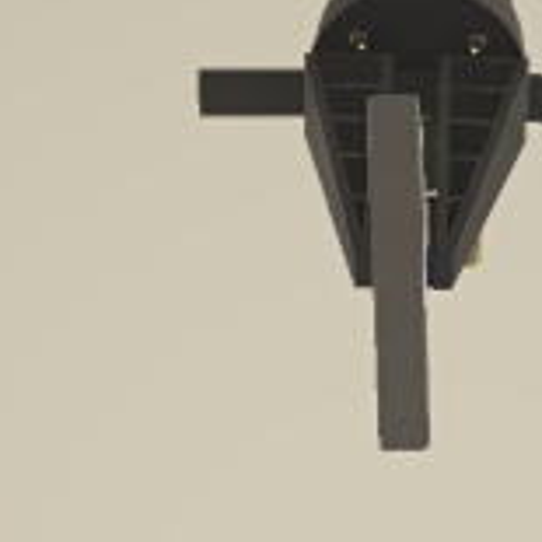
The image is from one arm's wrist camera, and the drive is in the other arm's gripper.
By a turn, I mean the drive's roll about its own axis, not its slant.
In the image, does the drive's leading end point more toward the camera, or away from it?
toward
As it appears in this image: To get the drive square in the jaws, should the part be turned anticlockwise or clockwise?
clockwise
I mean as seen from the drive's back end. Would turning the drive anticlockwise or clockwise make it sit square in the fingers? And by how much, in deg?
3.5° anticlockwise
